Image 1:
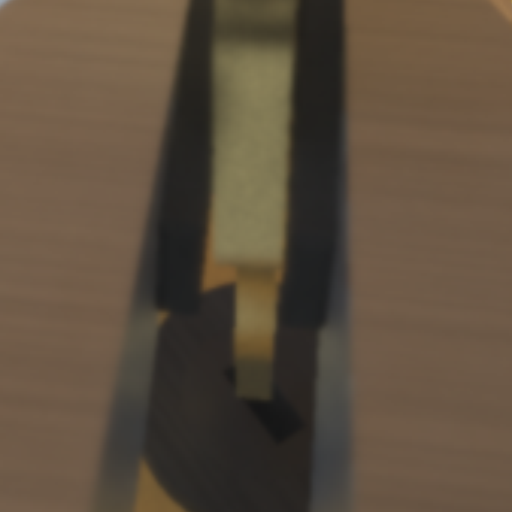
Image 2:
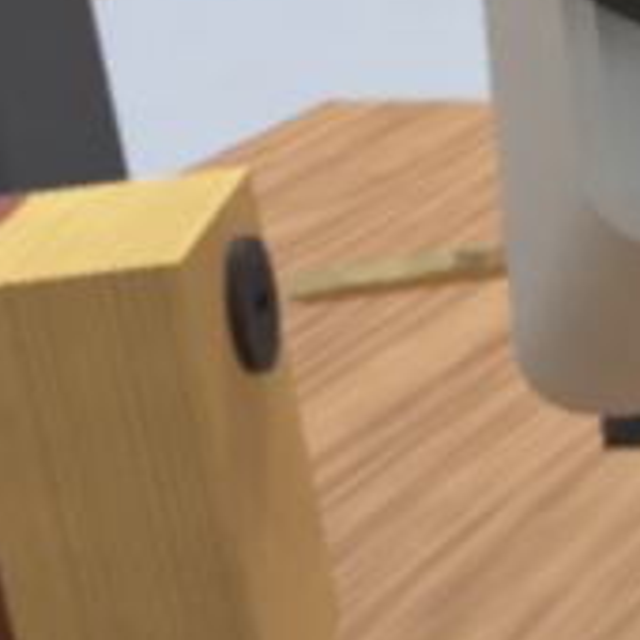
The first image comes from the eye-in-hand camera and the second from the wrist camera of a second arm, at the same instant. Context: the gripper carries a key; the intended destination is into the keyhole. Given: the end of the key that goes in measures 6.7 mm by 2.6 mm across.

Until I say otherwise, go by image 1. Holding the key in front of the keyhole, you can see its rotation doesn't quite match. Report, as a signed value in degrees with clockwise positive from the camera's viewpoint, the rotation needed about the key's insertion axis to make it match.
-41 degrees
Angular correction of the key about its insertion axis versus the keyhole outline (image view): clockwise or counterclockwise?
counterclockwise
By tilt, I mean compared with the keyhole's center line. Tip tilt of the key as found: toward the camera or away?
As found, the tip is tilted 5° toward the camera.
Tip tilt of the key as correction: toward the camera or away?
As correction, the tip should be tilted 5° away from the camera.
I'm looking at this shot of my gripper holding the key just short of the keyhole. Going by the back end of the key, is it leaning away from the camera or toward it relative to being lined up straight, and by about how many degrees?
Away from the camera, 5°
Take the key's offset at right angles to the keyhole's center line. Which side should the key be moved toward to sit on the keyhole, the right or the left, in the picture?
right
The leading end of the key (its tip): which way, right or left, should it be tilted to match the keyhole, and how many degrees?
Left, 4°
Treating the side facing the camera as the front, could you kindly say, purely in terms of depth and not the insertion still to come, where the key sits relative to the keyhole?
In front of it
